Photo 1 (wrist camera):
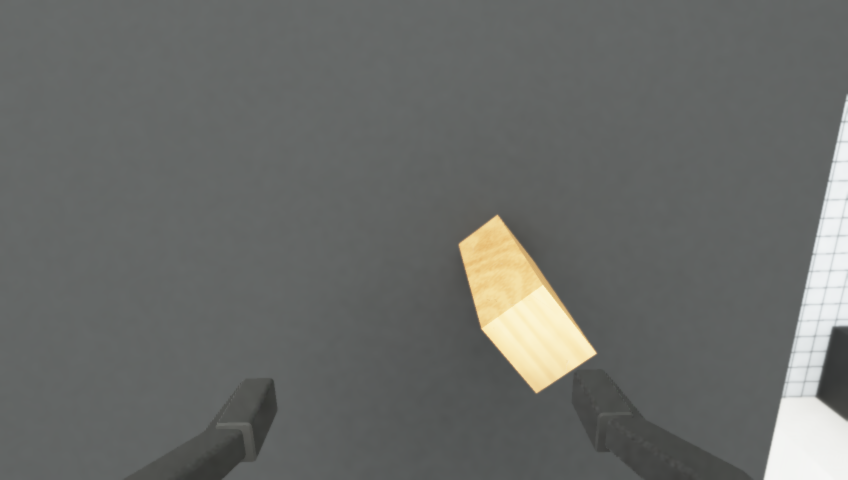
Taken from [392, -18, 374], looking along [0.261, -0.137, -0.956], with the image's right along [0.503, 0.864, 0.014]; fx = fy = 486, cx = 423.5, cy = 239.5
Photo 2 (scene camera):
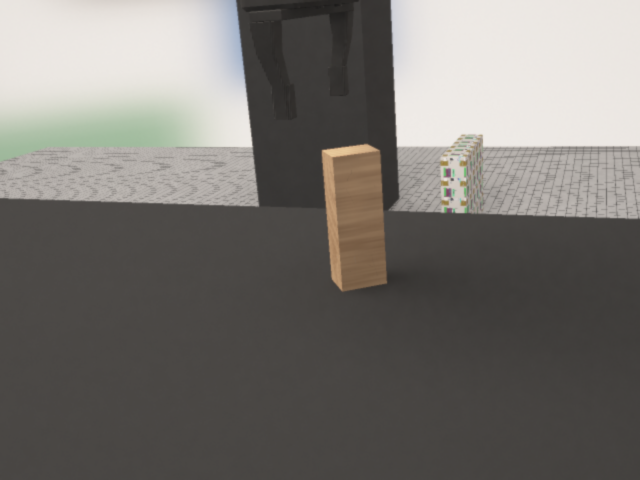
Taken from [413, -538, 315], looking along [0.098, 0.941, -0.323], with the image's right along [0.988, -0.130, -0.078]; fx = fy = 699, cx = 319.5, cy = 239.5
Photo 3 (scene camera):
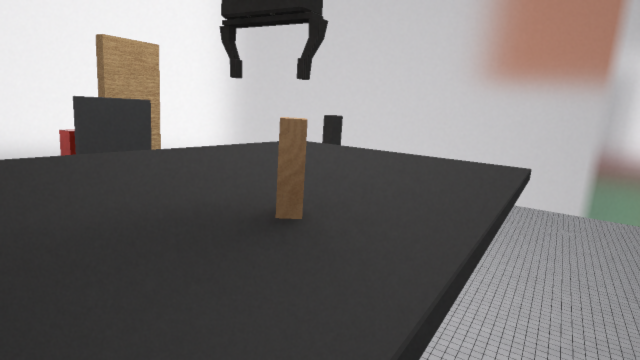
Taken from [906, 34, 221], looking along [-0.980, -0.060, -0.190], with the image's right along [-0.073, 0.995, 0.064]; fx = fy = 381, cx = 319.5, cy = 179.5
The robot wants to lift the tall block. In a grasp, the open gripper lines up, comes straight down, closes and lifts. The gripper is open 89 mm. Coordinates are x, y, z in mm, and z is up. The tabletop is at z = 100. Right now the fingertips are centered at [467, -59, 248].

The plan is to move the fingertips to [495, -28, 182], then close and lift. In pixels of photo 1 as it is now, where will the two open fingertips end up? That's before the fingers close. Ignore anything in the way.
[413, 319] and [617, 314]

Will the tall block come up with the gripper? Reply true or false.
true

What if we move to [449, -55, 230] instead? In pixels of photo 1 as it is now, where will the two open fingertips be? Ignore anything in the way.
[270, 313] and [544, 306]

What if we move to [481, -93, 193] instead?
[265, 378] and [475, 372]

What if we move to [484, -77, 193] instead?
[301, 365] and [512, 359]

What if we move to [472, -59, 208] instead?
[312, 341] and [545, 335]

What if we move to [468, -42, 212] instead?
[343, 318] and [585, 311]

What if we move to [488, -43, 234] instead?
[365, 395] and [631, 388]

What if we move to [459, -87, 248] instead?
[184, 414] and [477, 406]
